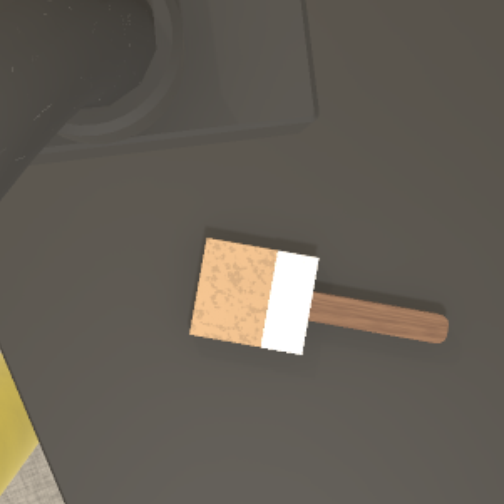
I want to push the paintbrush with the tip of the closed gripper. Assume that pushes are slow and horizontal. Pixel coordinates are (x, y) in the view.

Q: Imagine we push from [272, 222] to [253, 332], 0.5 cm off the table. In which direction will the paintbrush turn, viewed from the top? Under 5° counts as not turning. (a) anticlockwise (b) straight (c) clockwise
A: a
